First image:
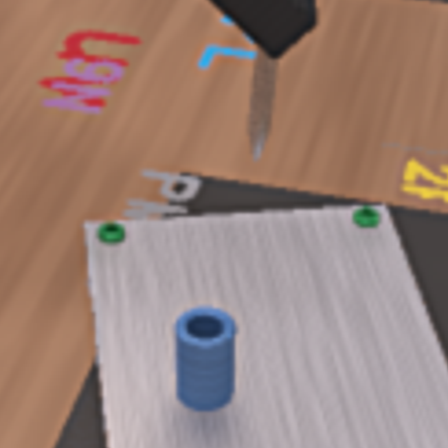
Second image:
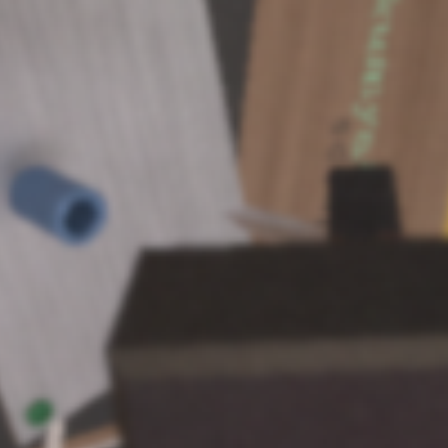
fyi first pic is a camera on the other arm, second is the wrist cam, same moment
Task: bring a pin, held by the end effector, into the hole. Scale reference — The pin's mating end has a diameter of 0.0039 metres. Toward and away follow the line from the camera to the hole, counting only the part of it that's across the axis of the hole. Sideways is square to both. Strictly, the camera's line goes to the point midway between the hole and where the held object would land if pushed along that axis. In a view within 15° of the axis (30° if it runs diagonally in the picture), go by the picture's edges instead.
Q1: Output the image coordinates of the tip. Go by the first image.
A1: (255, 161)
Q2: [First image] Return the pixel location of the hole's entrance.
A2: (205, 324)
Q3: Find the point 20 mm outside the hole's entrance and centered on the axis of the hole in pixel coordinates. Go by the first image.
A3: (206, 230)
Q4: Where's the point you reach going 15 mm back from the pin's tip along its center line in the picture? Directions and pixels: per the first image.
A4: (264, 75)
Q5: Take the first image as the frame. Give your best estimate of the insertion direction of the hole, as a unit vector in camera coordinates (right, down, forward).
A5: [-0.04, 0.73, 0.69]
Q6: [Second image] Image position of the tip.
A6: (221, 211)
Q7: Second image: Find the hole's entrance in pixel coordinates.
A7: (83, 218)
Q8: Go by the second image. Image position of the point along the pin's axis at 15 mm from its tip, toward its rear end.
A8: (290, 230)
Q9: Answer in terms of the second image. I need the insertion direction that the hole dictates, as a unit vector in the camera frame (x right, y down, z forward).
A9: [-0.74, -0.27, 0.62]
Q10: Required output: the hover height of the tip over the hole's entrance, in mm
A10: 28.5 mm
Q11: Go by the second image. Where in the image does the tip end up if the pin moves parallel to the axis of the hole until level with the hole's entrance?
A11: (116, 164)
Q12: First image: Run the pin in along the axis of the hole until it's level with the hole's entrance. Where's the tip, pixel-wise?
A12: (250, 297)
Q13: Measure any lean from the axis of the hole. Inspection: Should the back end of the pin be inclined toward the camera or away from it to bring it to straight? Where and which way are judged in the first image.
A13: The back end should be inclined 5° toward the camera.
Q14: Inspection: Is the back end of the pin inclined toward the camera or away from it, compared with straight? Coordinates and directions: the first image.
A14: The back end is inclined 5° away from the camera.
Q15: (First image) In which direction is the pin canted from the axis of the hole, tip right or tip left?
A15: left
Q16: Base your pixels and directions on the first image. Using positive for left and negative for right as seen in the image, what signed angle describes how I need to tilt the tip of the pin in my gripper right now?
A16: -4°
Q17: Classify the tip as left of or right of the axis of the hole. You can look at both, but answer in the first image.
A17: right
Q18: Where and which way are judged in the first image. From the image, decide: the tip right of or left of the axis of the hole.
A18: right
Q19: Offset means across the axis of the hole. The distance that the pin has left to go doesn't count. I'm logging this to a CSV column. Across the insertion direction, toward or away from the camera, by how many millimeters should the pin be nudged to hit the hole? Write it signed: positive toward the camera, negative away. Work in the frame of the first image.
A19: 7.8
